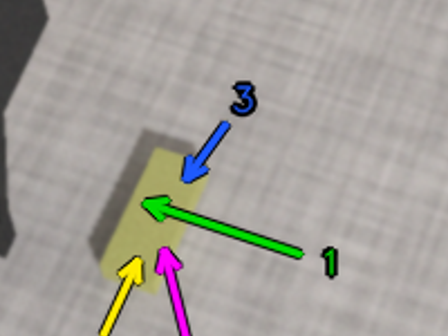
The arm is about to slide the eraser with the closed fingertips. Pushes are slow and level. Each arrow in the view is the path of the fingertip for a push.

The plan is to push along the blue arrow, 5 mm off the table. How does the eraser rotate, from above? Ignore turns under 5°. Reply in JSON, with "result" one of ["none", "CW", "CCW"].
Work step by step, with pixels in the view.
The push goes from (225, 125) to (186, 178).
In the view, it goes mostly down.
The center of mass is at (155, 220).
The push's line passes through the center of mass.
Pushing down, through the center of mass, slides it with almost no turn.
Answer: {"result": "none"}
